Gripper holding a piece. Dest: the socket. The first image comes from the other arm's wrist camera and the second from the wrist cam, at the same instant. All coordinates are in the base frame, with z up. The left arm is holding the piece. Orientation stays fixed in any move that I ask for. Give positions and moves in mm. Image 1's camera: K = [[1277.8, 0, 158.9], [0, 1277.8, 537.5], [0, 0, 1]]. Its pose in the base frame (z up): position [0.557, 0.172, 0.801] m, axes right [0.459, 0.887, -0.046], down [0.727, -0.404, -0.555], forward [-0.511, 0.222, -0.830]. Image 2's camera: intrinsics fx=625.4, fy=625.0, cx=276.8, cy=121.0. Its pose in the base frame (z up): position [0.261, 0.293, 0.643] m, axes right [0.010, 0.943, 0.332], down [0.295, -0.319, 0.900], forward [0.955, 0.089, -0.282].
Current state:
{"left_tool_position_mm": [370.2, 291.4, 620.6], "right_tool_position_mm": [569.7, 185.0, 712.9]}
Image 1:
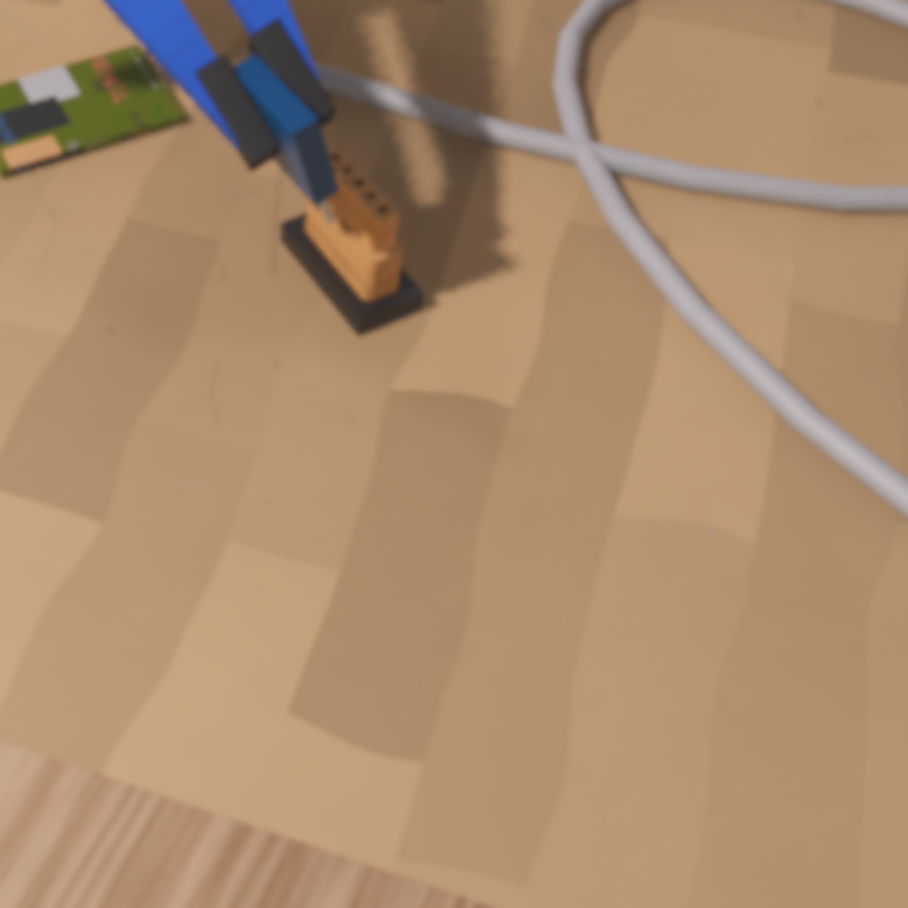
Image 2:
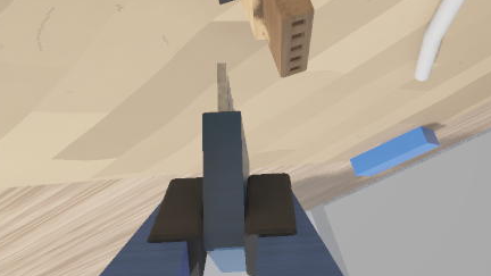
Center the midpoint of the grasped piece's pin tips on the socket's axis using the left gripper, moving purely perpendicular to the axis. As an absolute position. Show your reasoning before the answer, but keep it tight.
Now at [370.2, 291.4, 620.6]
Move by [-0.7, 14.5, 0.0]
x: 370.2 - 0.7 = 369.5
y: 291.4 + 14.5 = 305.9
z: 620.6 + 0.0 = 620.6
=> [369.5, 305.9, 620.6]
